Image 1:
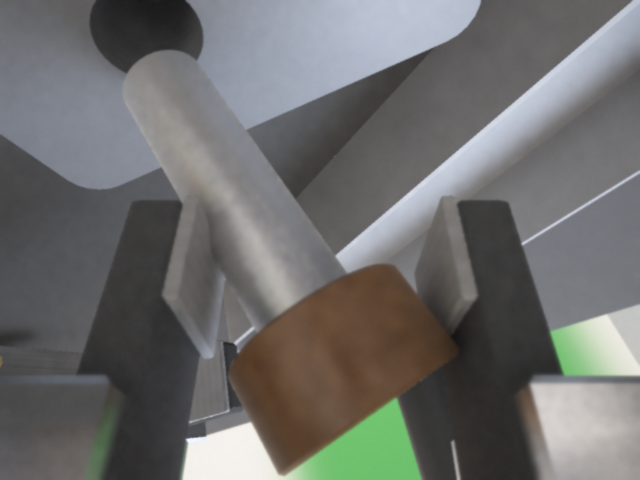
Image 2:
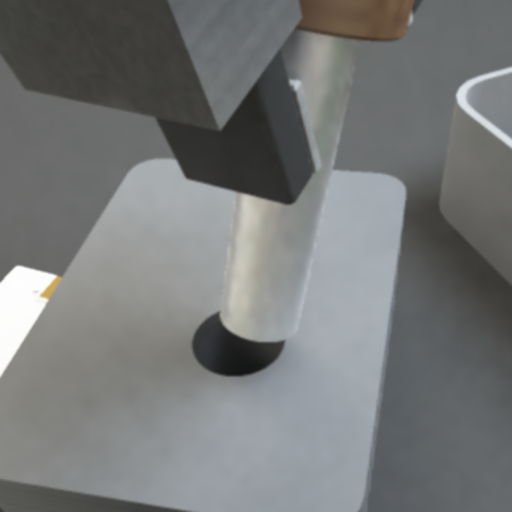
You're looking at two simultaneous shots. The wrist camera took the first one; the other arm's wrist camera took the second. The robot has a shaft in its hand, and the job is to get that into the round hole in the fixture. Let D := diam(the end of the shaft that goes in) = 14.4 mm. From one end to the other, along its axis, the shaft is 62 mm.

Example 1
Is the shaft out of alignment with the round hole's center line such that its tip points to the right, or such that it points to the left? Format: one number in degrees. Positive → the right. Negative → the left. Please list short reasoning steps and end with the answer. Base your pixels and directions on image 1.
Tip at (165, 87)
50 mm back along its center line: (318, 327)
If it were straight, that would be at (191, 368)
The difference has a component of 131.6 px to the right
At about 8.11 px/mm, that's 131.6 / 8.11 = 16.2 mm
Its rear end leans asin(16.2 / 50) = 19° that way, so its tip points to the left
Answer: -19
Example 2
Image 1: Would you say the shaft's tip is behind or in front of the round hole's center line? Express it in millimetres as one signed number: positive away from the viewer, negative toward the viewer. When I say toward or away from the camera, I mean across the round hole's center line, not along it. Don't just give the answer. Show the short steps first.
Image 1: tip at (165, 87), round hole at (149, 35)
Image 2: tip at (259, 319), round hole at (238, 339)
Let g be the gap along the axis, d the offset away from image 1's camera, and s the offset to the right in image 1
s ≈ 1.9 mm
In image 1 it looks 8.1 mm out along the axis: 0.54 g + 0.84 d - 0.02 s = 8.1
In image 2 it looks 3.1 mm out along the axis: 0.67 g - 0.59 d + 0.44 s = 3.1
Solving: g = 7.6 mm, d = 4.8 mm
Answer: +4.8
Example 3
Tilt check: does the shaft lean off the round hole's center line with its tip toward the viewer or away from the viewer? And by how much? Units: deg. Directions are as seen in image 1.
0°
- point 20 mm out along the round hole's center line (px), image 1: (154, 114)
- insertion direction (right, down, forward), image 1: [-0.24, -0.83, 0.50]
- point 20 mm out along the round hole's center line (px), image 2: (224, 261)
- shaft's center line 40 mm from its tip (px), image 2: (299, 89)
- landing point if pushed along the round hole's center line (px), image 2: (263, 346)
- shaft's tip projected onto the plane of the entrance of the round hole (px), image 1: (162, 60)
